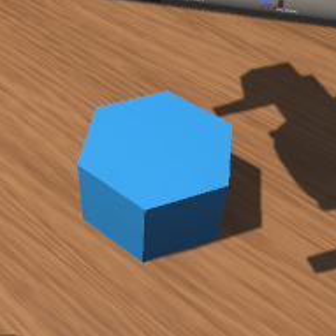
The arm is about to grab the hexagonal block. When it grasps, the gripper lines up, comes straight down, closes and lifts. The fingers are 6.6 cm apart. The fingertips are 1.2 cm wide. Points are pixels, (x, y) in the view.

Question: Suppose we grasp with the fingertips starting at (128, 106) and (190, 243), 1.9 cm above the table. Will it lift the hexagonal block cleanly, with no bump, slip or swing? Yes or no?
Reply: Yes
